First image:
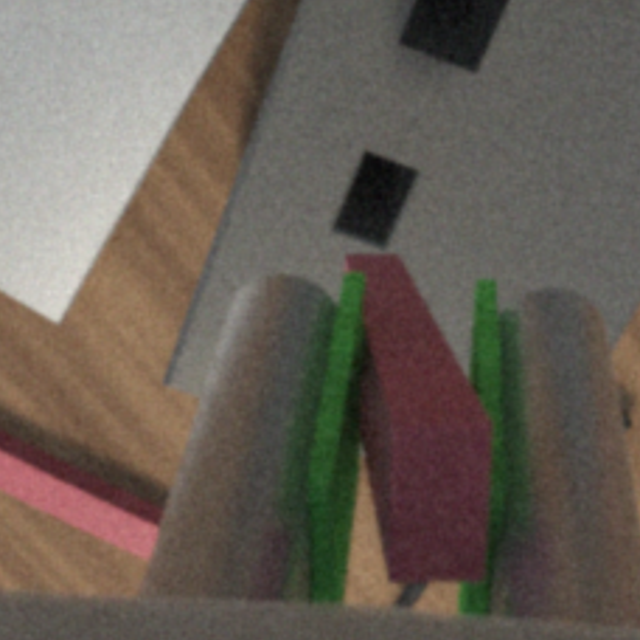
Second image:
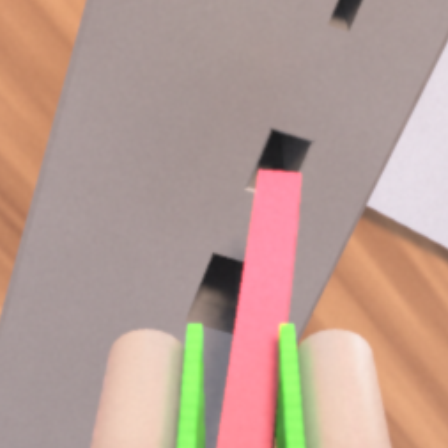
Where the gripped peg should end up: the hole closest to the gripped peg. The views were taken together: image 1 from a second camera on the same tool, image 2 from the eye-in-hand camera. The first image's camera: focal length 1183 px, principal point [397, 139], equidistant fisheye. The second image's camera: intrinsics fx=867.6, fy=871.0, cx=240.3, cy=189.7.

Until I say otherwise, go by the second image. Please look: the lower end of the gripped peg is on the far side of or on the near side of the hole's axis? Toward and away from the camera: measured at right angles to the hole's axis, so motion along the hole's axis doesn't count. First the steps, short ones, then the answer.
The second image: leading end at [279, 194], hole at [279, 166]
The first image: leading end at [370, 299], hole at [375, 200]
Let g be the gap along the axis, d the offset away from the second image's camera, and s the offset to the right in the second image
s ≈ -0.3 mm
In the second image it looks 3.4 mm out along the axis: 0.48 g + 0.88 d = 3.4
In the first image it looks 9.2 mm out along the axis: 0.46 g - 0.87 d + 0.18 s = 9.2
Solving: g = 13.5 mm, d = -3.5 mm
Final answer: Near side
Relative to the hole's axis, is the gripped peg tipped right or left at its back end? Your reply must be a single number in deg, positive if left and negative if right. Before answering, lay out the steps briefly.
Leading end at [279, 194]
30 mm back along its center line: [250, 422]
If it were straight, that would be at [292, 356]
The difference has a component of 48.5 px left
At about 10.31 px/mm, that's 48.5 / 10.31 = 4.7 mm
Its back end leans asin(4.7 / 30) = 9° that way, so its leading end points right
Final answer: 9
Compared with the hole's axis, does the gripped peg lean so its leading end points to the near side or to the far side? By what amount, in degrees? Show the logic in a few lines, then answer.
Leading end at [279, 194]
30 mm back along its center line: [250, 422]
If it were straight, that would be at [292, 356]
The difference has a component of 77.5 px to the far side
At about 7.79 px/mm, that's 77.5 / 7.79 = 9.9 mm
Its back end leans asin(9.9 / 30) = 19° that way, so its leading end points to the near side
Final answer: Near side, 19°
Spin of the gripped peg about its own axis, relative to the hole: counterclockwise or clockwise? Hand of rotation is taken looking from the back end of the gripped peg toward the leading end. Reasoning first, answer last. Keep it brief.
Across its leading end, its midline runs from [259, 192] to [300, 195]
Matched to the hole, that would run from [260, 188] to [298, 200]
So it's rolled about 20° counterclockwise
Final answer: Counterclockwise
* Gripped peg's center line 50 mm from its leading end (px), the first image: [434, 488]
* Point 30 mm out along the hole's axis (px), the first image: [349, 368]
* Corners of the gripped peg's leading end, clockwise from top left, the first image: [344, 253], [398, 253], [395, 345], [342, 344]
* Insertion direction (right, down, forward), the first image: [0.05, -0.40, 0.91]
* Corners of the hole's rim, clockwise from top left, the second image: [271, 130], [312, 143], [286, 200], [247, 188]
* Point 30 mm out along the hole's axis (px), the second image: [290, 297]
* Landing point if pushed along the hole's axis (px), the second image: [275, 143]
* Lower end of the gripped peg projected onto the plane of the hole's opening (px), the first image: [379, 230]
